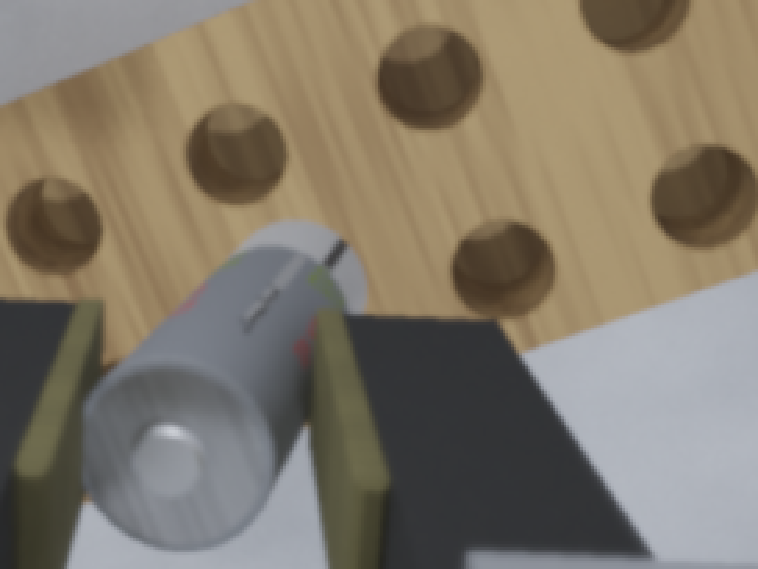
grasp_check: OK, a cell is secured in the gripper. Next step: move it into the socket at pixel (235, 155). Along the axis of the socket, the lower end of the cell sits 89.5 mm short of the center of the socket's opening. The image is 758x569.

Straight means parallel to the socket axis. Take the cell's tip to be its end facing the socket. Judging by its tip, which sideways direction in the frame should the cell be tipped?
Left
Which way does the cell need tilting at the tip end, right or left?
Left
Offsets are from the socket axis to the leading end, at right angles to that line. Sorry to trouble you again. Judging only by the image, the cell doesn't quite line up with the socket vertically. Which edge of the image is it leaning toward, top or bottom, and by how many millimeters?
Top, 0.8 mm
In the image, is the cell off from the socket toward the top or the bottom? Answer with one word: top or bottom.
top
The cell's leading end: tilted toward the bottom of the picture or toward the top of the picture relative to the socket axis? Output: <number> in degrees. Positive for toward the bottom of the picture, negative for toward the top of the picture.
1
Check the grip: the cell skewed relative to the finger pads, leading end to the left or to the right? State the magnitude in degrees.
13 deg right
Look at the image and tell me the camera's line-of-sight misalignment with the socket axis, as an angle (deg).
11
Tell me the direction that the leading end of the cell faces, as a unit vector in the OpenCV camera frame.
[0.22, -0.23, 0.95]
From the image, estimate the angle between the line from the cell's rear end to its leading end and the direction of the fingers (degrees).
13
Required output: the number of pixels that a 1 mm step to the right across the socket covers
6.0
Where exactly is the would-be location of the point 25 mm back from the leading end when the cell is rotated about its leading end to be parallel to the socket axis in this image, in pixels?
(273, 360)
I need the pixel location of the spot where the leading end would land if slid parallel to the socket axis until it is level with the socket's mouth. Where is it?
(342, 152)
